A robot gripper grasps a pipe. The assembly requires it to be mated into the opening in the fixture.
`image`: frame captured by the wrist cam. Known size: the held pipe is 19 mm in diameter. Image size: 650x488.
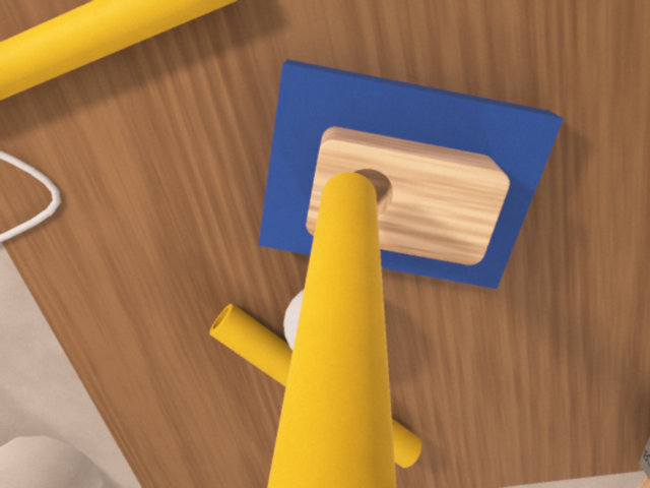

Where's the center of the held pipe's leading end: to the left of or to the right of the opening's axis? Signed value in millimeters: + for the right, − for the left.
-6.5
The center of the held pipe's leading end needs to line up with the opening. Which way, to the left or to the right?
Right
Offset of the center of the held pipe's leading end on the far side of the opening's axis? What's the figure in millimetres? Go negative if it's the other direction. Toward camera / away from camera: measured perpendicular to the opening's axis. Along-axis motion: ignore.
-5.3
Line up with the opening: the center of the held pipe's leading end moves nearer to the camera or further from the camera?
Further
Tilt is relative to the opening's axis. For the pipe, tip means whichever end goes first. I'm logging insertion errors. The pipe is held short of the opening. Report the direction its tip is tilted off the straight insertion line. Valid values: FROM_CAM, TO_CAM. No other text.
TO_CAM
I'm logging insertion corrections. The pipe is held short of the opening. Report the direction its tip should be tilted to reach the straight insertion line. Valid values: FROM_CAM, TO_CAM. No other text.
FROM_CAM
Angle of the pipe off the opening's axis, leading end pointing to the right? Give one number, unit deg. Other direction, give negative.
1
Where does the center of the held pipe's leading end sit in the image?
(348, 197)
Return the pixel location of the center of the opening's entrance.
(366, 194)
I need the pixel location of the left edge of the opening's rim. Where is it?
(340, 195)
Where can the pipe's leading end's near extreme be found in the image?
(347, 171)
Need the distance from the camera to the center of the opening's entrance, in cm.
19.1 cm
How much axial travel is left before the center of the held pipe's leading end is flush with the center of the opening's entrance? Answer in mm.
17.2 mm
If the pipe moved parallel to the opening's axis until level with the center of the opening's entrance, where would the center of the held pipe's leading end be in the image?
(349, 181)
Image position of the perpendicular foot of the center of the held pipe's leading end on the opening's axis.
(367, 211)
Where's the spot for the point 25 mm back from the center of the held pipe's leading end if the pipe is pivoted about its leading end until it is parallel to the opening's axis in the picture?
(348, 227)
